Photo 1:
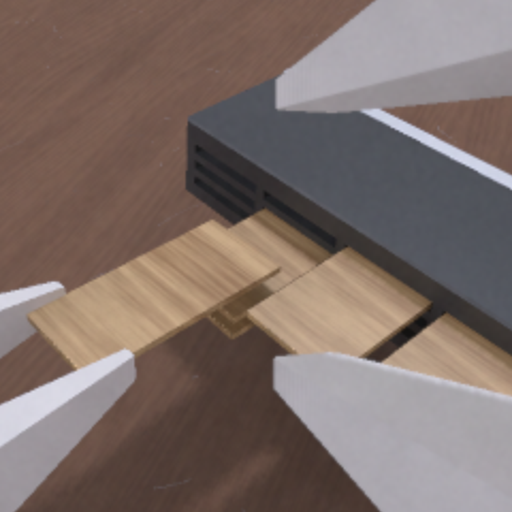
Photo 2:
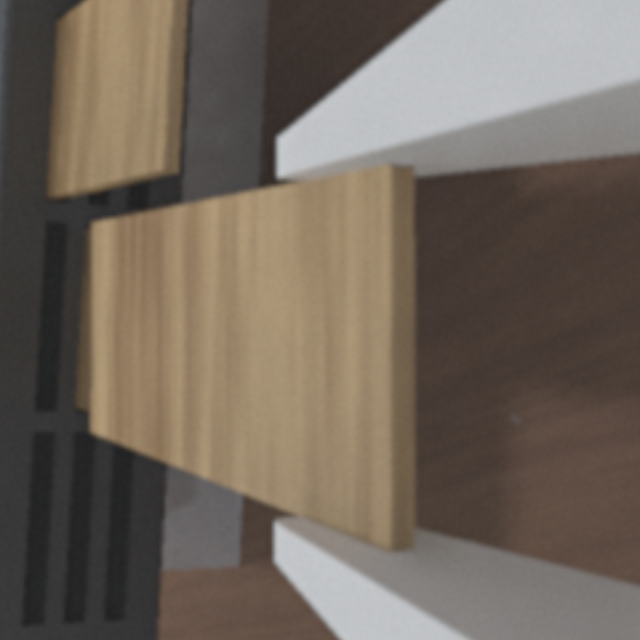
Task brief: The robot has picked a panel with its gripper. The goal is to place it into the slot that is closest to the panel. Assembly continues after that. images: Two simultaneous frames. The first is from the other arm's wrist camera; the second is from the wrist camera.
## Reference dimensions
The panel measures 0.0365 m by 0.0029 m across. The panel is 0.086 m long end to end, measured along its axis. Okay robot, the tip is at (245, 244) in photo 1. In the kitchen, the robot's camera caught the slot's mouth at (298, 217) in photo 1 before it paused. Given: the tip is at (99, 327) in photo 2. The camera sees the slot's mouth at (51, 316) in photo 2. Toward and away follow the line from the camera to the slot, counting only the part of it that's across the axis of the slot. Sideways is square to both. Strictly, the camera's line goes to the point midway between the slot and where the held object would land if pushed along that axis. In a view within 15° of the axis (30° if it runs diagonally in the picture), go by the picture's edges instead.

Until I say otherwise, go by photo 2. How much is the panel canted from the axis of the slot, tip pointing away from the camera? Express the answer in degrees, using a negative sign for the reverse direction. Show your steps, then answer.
If it were straight, the panel would be seen about 22° from end-on
It's seen about 20° from end-on
Its rear end leans 22 - 20 = 2° toward the camera, so its tip points away from the camera
Answer: 2
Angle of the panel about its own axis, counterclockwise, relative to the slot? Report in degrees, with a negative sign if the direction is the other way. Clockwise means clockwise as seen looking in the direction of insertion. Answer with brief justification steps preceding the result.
Across its tip, its midline runs from (98, 431) to (99, 223)
Matched to the slot, that would run from (93, 431) to (104, 223)
So it's rolled about 3° counterclockwise
Answer: 3
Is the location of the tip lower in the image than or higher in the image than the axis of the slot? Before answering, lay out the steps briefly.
Tip at (99, 327), slot at (51, 316)
Gap along the axis ≈ 27.8 mm
Pushed straight in, it lands at (47, 321)
Its miss has a component of 5.3 px down in the image
Scale that way ≈ 4.98 px/mm
Offset = 5.3 / 4.98 = 1.1 mm
Answer: lower
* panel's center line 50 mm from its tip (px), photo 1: (142, 301)
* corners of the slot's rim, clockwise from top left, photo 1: (263, 189), (336, 238), (334, 248), (262, 198)
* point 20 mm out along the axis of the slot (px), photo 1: (261, 239)
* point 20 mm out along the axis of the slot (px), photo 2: (87, 319)
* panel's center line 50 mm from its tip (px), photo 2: (229, 340)
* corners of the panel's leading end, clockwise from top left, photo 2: (92, 222), (107, 223), (106, 431), (90, 431)
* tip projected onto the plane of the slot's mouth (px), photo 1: (296, 215)
